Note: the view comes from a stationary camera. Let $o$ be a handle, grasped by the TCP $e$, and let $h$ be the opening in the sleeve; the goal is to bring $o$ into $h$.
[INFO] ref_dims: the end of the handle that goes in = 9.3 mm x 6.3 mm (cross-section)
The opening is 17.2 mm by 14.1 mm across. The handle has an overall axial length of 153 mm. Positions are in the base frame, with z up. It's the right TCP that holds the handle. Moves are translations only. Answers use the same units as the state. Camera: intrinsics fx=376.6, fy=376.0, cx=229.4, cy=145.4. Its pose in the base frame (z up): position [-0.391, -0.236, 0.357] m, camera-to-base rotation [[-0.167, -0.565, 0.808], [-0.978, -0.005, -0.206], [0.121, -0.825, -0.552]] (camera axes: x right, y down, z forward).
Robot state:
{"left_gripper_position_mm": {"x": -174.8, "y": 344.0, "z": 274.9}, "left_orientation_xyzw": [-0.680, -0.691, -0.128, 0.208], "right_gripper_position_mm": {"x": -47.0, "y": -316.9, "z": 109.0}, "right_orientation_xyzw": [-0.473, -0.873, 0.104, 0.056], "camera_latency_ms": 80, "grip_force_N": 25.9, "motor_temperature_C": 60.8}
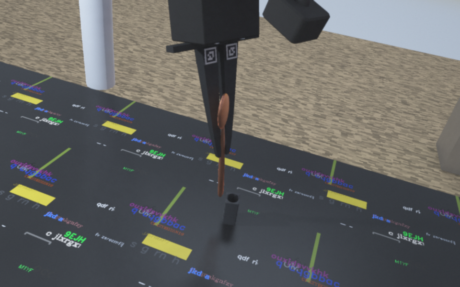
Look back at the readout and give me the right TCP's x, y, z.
{"x": -47.0, "y": -316.9, "z": 109.0}
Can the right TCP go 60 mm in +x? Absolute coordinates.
{"x": 13.0, "y": -316.9, "z": 109.0}
